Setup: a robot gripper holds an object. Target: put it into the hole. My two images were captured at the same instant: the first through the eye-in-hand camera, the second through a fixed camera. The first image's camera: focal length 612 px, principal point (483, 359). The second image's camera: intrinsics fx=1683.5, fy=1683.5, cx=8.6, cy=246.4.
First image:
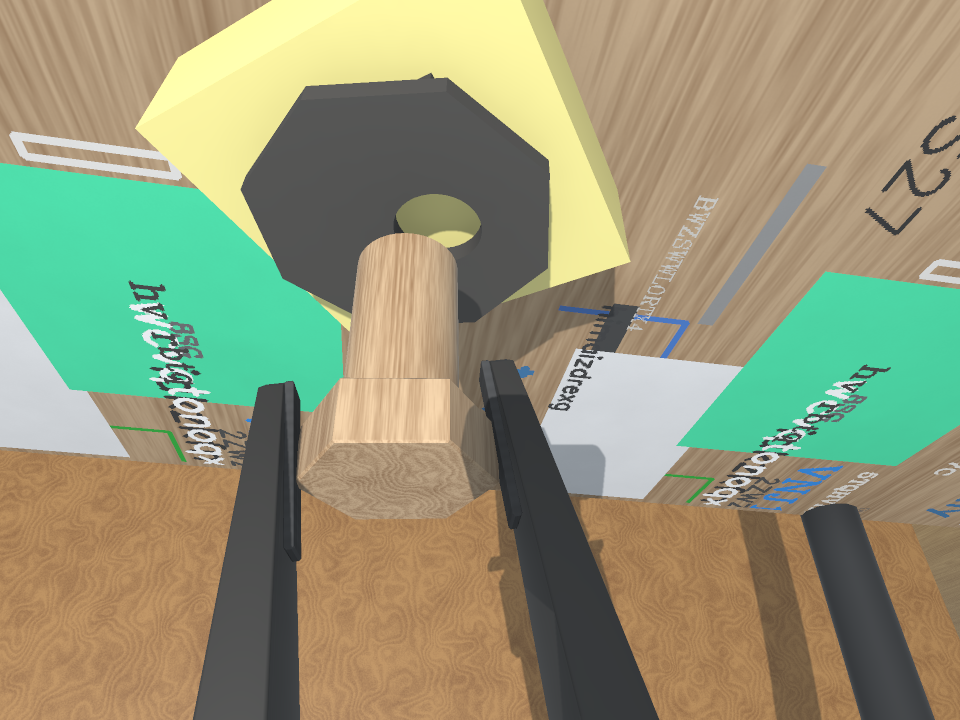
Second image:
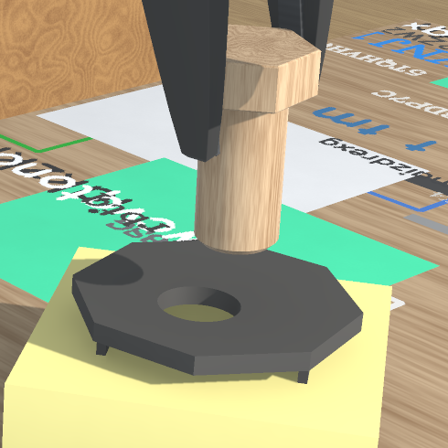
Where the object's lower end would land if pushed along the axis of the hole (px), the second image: (229, 305)
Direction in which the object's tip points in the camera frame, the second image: [0.00, 0.91, 0.42]
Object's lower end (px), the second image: (235, 239)
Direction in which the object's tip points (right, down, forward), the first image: [-0.03, -0.80, 0.59]
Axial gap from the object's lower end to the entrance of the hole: 22 mm
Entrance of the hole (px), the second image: (199, 303)
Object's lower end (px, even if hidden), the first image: (408, 265)
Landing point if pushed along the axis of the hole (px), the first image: (415, 209)
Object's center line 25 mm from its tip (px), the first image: (404, 339)
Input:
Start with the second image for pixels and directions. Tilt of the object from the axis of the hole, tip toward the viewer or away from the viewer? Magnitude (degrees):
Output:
2° away
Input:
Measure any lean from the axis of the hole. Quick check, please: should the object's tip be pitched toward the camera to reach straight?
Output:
Yes
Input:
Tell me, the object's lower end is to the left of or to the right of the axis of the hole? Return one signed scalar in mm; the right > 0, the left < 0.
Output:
10
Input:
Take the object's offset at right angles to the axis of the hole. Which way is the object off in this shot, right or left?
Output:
It's off to the right.
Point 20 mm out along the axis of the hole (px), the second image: (204, 245)
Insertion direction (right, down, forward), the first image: [0.01, -0.80, 0.60]
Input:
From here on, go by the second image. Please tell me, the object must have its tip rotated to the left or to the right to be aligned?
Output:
To the left.
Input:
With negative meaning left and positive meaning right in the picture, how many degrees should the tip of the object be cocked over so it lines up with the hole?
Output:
-2°
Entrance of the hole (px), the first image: (437, 230)
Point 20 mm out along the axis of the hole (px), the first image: (433, 278)
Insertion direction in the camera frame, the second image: [-0.03, 0.92, 0.39]
